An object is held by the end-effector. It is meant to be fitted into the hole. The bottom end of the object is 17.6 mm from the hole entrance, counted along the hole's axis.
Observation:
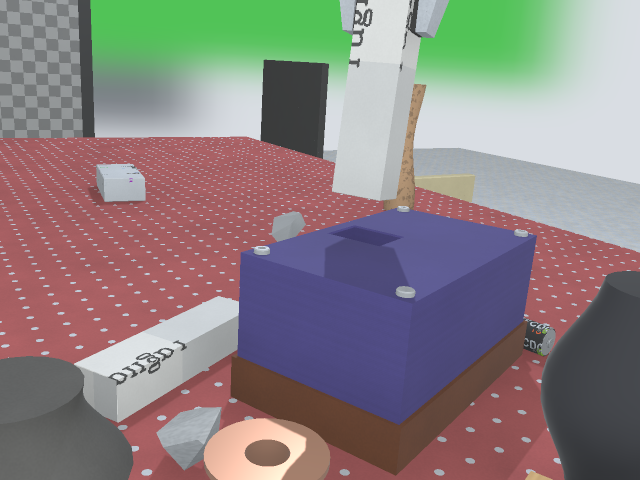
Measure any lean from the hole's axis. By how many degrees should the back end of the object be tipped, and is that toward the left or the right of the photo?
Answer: 3.4°, toward the left.
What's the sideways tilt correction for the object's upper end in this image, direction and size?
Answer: Left, 3.4°
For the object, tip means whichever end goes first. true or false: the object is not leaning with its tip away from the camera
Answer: true
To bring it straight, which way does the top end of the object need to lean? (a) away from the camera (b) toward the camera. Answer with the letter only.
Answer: b
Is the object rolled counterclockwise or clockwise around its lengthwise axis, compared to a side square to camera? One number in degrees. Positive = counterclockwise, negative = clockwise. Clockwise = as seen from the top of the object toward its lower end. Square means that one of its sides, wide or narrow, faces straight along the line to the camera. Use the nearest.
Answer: -24.3
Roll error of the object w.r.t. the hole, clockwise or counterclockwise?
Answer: Counterclockwise
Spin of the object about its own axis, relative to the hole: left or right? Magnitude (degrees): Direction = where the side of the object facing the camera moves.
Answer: Right, 6.6 degrees
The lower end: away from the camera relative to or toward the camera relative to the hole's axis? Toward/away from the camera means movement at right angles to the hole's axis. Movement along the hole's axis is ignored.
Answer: Toward
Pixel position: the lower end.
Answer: (364, 195)
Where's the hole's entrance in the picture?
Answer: (366, 235)
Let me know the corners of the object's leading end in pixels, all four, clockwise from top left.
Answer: (331, 191), (350, 190), (396, 199), (379, 201)
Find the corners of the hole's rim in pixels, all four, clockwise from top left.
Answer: (329, 233), (354, 225), (402, 236), (378, 245)
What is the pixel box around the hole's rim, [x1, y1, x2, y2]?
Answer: [329, 225, 402, 245]
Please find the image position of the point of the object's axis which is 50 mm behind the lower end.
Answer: (382, 69)
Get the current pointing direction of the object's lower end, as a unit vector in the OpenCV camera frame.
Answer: [-0.13, 0.97, 0.19]
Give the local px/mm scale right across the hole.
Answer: 2.4
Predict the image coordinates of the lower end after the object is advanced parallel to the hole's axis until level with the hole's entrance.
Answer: (360, 237)
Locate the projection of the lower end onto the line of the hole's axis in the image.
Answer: (369, 194)
